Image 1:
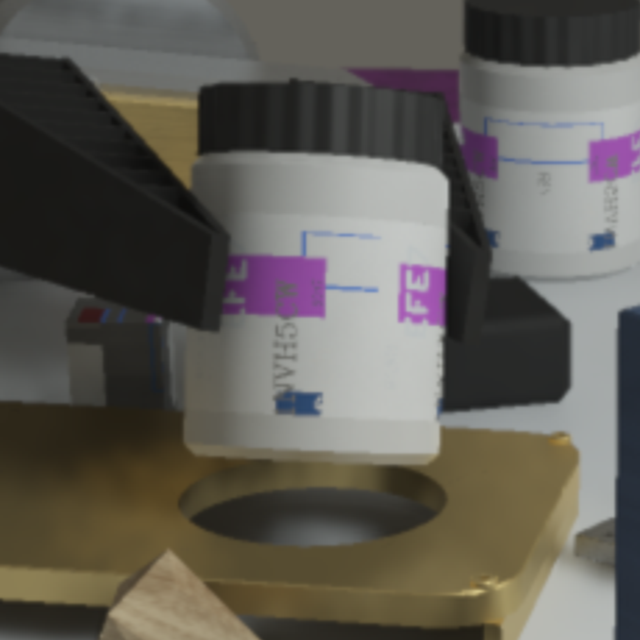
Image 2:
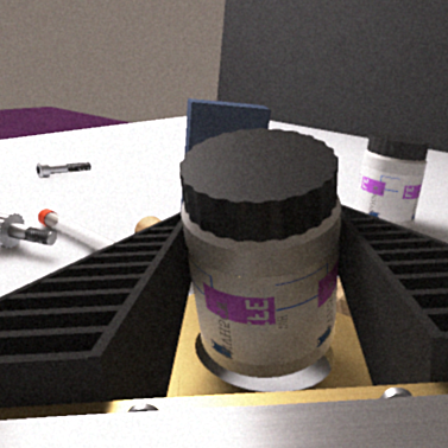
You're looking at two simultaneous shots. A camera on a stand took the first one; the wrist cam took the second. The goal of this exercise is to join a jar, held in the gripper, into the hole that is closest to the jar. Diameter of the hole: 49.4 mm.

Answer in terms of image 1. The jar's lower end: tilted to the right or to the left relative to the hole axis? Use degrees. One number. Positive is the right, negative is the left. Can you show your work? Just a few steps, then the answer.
Lower end at (311,458)
50 mm back along its center line: (319,181)
If it were straight, that would be at (301,188)
The difference has a component of 18.3 px to the right
At about 5.63 px/mm, that's 18.3 / 5.63 = 3.3 mm
Its rear end leans asin(3.3 / 50) = 4° that way, so its lower end points to the left
=> -4
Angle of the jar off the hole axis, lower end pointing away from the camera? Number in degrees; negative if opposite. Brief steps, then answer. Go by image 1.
If it were straight, the jar would be seen about 71° from end-on
It's seen about 89° from end-on
Its rear end leans 89 - 71 = 18° further from the camera, so its lower end points nearer to the camera
=> -18
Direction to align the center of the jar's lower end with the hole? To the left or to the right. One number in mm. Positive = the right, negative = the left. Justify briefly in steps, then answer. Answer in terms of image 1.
Lower end at (311,458), hole at (313,499)
Gap along the axis ≈ 7.9 mm
Pushed straight in, it lands at (312,499)
Its miss has a component of 0.5 px to the left
Scale that way ≈ 5.45 px/mm
Offset = 0.5 / 5.45 = 0.1 mm
=> 0.1
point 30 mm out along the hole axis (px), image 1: (307,342)
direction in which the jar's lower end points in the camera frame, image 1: [-0.05, 0.99, 0.13]
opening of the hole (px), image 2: (265,347)
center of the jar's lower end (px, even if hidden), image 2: (268,327)
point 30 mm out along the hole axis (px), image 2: (275,270)
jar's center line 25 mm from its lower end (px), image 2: (265,272)
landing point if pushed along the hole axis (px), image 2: (265,347)
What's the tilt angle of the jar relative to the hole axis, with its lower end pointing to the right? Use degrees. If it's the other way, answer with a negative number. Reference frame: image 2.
8
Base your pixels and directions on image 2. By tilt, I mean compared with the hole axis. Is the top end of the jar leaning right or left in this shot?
Left.
